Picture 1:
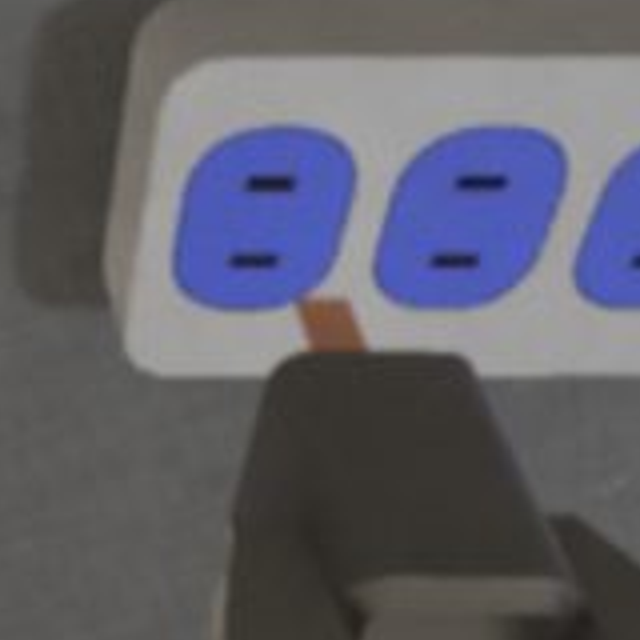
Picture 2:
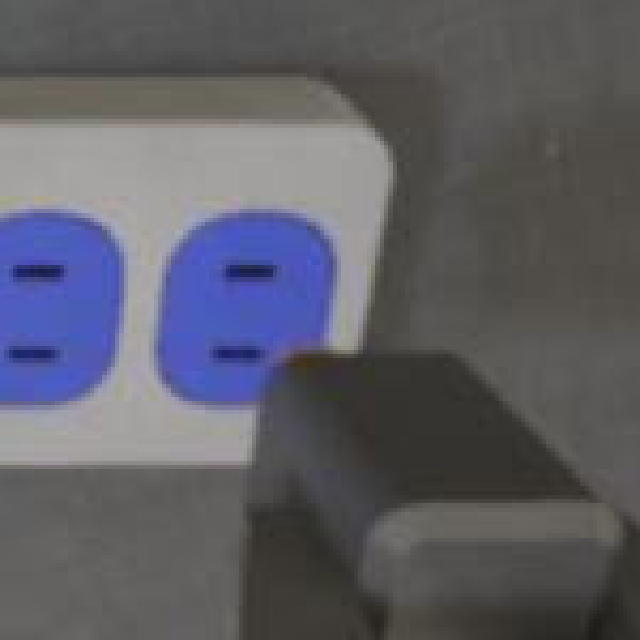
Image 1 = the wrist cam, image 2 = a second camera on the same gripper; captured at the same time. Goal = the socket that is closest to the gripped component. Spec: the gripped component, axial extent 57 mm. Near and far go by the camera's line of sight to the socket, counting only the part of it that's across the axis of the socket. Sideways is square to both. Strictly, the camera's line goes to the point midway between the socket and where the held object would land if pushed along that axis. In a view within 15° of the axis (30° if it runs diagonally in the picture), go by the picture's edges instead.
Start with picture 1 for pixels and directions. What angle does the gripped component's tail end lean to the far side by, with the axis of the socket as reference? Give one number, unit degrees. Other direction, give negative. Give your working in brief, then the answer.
Tip at [309, 340]
30 mm back along its center line: [366, 505]
If it were straight, that would be at [375, 496]
The difference has a component of 6.0 px to the far side
At about 6.2 px/mm, that's 6.0 / 6.2 = 1.0 mm
Its tail end leans asin(1.0 / 30) = 2° that way, so its tip points to the near side
Answer: +2

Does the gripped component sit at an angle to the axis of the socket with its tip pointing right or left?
Right
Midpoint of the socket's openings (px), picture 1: [262, 223]
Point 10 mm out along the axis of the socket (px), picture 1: [278, 261]
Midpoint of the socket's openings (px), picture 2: [244, 313]
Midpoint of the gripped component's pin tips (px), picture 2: [296, 397]
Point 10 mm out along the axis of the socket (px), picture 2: [261, 344]
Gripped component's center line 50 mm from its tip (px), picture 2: [452, 617]
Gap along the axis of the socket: 27.3 mm
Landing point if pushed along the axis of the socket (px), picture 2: [244, 307]
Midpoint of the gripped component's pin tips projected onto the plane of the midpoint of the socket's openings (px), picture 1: [261, 229]
